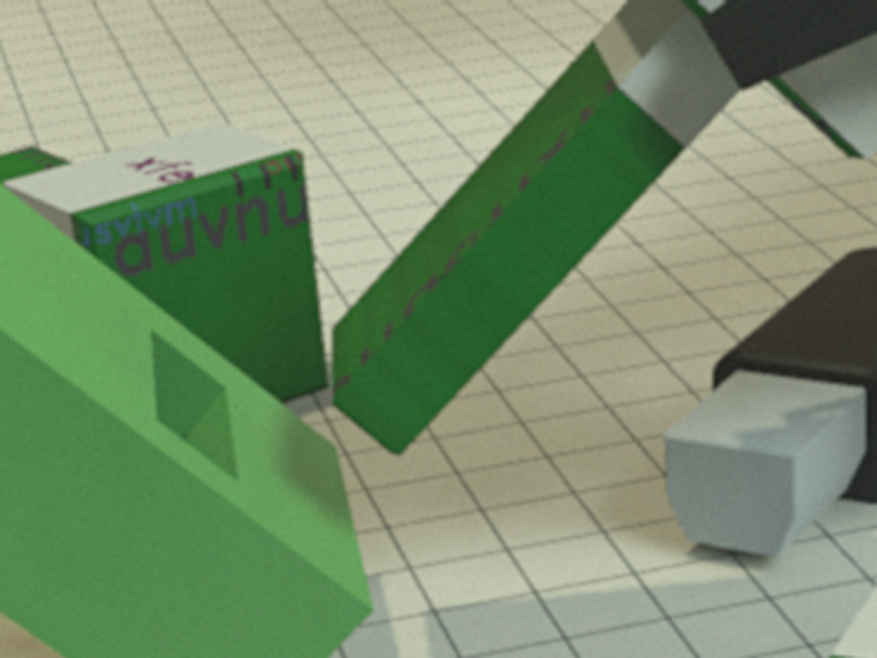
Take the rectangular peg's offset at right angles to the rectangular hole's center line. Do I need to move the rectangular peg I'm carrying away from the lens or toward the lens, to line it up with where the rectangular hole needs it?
I need to move it toward the lens.
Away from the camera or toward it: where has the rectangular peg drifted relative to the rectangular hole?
Away from it
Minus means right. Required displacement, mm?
10.4 mm
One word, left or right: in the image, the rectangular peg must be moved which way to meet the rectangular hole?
left
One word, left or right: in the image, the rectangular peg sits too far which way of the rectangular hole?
right
